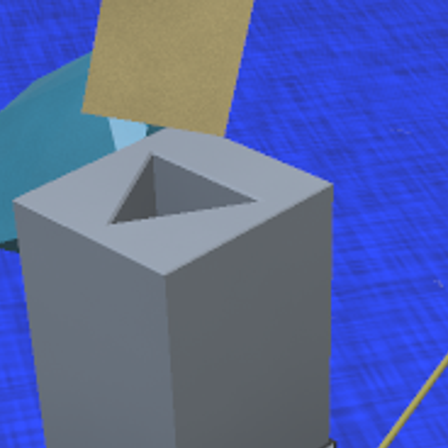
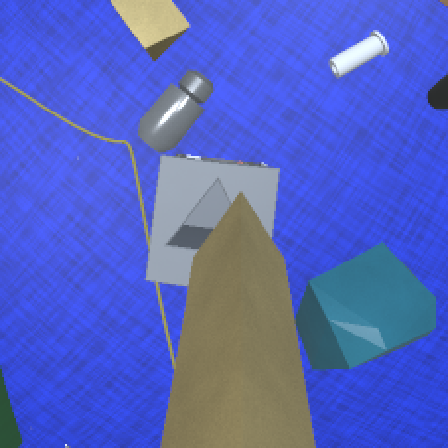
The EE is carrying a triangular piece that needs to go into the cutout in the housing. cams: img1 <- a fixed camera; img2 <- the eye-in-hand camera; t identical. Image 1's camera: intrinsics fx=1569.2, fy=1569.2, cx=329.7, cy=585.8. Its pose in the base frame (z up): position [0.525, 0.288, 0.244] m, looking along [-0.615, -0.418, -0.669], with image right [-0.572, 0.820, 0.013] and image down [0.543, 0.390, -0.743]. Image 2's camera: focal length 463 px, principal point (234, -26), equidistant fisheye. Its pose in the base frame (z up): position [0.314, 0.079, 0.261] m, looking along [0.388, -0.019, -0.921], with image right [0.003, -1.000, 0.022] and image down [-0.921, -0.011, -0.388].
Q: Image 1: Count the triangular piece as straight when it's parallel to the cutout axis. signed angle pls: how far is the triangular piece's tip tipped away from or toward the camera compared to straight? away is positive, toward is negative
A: -15°

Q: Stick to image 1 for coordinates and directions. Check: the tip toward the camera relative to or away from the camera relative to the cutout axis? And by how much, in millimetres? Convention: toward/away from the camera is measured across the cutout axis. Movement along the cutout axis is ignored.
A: away, 7.5 mm

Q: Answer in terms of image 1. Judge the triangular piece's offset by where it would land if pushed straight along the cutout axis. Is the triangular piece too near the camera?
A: No

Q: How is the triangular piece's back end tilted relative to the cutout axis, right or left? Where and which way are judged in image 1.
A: right

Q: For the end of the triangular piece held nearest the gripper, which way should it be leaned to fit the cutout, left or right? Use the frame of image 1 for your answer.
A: left

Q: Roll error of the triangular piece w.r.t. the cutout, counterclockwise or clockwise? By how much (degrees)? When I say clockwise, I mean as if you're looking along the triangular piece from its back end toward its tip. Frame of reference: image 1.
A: counterclockwise, 5°

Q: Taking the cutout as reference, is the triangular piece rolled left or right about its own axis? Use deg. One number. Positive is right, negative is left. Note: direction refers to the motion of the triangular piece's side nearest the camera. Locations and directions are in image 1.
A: +5
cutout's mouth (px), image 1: (174, 190)
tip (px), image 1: (139, 114)
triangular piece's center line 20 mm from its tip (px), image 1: (157, 18)
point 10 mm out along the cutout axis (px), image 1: (171, 148)
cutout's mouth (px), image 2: (212, 227)
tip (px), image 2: (239, 236)
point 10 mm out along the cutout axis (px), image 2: (212, 231)
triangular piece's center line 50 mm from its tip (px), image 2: (239, 328)
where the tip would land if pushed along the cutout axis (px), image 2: (238, 230)
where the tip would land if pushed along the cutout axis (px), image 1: (143, 175)
